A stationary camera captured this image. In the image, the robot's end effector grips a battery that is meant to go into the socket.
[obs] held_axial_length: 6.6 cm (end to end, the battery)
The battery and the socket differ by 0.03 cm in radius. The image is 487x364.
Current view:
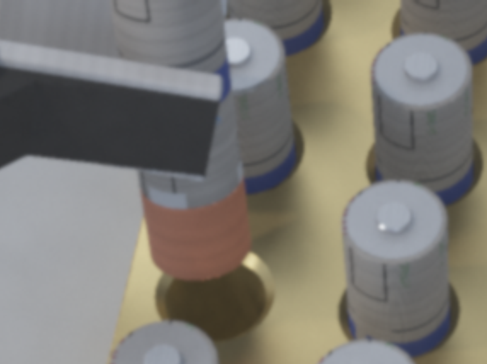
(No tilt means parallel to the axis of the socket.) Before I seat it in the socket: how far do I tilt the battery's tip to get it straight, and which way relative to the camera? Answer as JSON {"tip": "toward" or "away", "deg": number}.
{"tip": "away", "deg": 15}

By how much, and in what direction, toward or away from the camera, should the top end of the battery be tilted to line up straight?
15° toward the camera
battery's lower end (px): (200, 249)
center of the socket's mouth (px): (214, 293)
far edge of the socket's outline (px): (208, 253)
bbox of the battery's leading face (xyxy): [150, 218, 251, 281]
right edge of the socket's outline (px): (265, 285)
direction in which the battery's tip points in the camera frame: [0.09, 0.72, 0.69]
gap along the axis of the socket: 1.3 cm
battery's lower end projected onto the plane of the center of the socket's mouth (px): (208, 293)
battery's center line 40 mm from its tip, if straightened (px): (176, 103)
